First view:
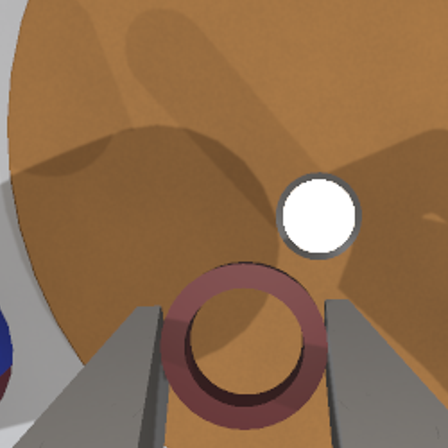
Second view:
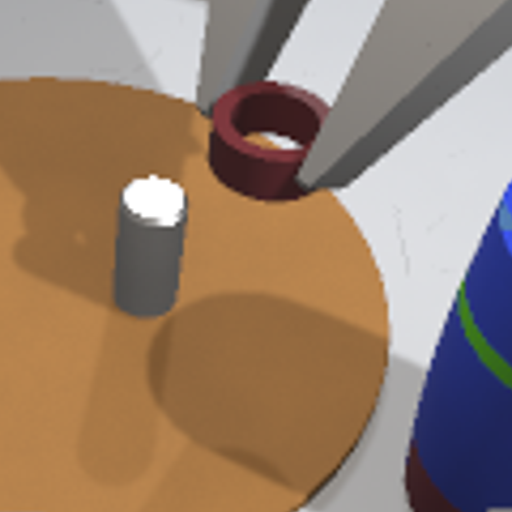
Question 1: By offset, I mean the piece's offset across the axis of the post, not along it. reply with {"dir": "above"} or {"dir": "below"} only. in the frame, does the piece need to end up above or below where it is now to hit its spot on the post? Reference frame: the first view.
{"dir": "above"}

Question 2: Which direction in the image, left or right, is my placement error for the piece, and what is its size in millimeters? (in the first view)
Left, 10.3 mm
